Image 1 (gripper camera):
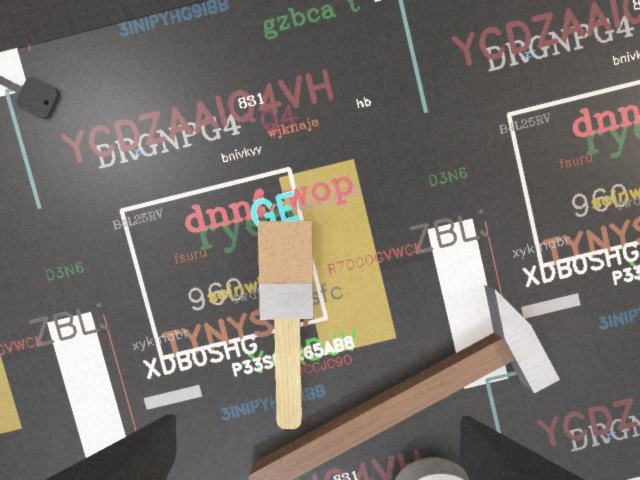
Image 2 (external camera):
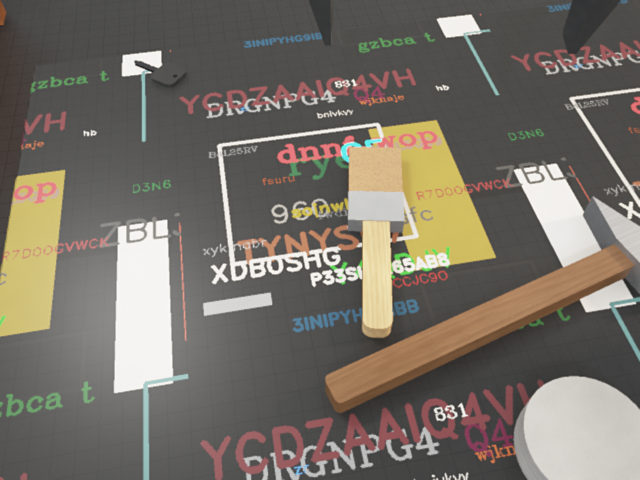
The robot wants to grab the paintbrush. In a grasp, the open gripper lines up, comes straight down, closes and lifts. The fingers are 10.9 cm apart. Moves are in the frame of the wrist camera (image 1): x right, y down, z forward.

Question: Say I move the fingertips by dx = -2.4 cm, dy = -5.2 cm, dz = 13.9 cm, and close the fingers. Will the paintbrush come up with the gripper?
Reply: No

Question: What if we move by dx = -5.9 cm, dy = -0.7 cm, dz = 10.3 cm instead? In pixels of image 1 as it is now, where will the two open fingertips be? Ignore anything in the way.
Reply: [135, 349] and [311, 350]
